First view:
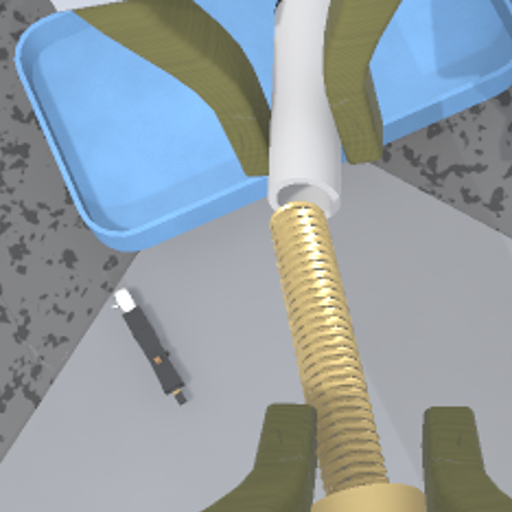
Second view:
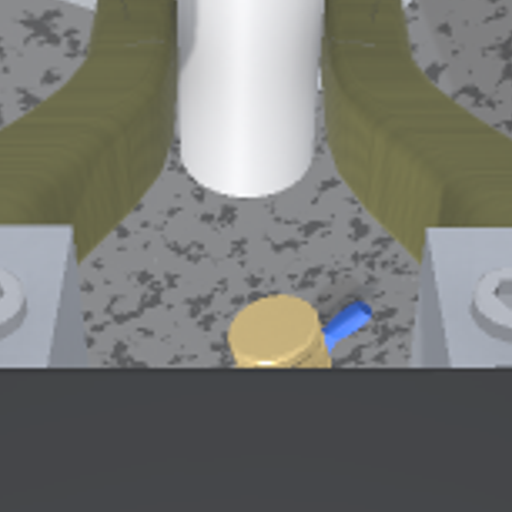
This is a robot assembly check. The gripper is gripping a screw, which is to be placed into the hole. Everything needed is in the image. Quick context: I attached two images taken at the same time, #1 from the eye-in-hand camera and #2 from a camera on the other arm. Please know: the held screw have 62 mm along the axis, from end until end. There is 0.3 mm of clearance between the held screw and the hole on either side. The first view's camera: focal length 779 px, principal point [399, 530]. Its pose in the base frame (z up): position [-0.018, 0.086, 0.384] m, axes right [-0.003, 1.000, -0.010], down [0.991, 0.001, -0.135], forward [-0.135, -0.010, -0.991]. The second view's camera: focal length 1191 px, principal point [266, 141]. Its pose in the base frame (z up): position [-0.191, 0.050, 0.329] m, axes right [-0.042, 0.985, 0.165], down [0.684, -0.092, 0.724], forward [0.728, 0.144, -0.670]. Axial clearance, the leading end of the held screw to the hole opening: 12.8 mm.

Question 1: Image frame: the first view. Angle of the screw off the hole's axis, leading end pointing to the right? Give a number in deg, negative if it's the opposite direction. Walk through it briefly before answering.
Leading end at [297, 221]
50 mm back along its center line: [355, 482]
If it were straight, that would be at [288, 509]
The difference has a component of 63.7 px to the right
At about 6.59 px/mm, that's 63.7 / 6.59 = 9.7 mm
Its back end leans asin(9.7 / 50) = 11° that way, so its leading end points to the left
Answer: -11
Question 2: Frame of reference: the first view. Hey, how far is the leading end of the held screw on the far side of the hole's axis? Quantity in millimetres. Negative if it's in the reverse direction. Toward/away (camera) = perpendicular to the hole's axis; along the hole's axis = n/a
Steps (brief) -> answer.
The first view: leading end at [297, 221], hole at [304, 200]
The second view: leading end at [272, 325], hole at [246, 149]
Let g be the gap along the axis, d the offset away from the first view's camera, and s the offset to the right in the first view
s ≈ -1.1 mm
In the first view it looks 3.3 mm out along the axis: 0.83 g + 0.55 d = 3.3
In the second view it looks 18.1 mm out along the axis: 0.72 g - 0.66 d - 0.22 s = 18.1
Solving: g = 12.7 mm, d = -13.2 mm
Answer: -13.2
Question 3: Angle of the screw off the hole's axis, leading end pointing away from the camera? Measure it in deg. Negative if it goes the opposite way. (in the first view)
12
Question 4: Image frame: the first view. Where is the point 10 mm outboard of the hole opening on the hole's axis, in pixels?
[302, 249]
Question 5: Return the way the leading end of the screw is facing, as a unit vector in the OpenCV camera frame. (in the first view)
[-0.22, -0.91, 0.36]
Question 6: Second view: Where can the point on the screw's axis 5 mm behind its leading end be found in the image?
[282, 359]
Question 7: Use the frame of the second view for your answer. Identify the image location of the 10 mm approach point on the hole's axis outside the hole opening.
[244, 215]
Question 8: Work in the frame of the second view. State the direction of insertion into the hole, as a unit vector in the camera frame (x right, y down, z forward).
[0.03, -0.72, -0.69]
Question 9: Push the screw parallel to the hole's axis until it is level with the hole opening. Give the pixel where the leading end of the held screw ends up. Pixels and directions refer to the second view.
[277, 243]
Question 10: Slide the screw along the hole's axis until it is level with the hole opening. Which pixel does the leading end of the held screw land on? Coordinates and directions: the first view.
[299, 154]
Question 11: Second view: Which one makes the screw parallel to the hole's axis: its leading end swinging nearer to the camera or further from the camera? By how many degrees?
nearer, 8°
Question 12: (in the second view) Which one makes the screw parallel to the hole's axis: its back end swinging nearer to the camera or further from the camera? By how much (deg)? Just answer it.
further, 8°
